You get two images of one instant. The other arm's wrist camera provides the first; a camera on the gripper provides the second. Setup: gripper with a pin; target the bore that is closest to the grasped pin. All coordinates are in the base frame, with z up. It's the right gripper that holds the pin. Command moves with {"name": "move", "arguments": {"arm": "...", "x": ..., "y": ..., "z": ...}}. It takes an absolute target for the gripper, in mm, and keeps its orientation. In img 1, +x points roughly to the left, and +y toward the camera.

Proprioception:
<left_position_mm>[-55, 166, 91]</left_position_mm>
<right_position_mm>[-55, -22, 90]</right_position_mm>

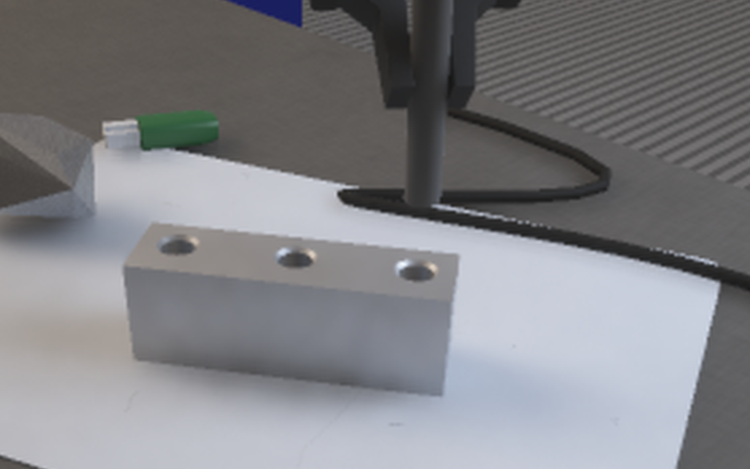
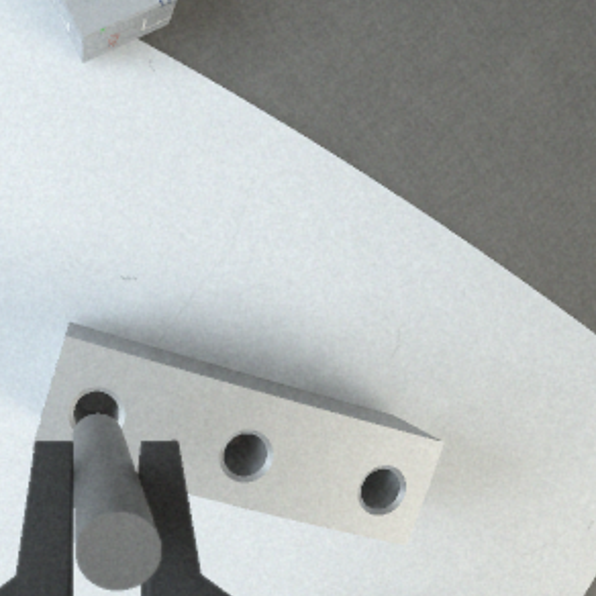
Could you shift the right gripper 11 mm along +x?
{"name": "move", "arguments": {"arm": "right", "x": -44, "y": -22, "z": 90}}
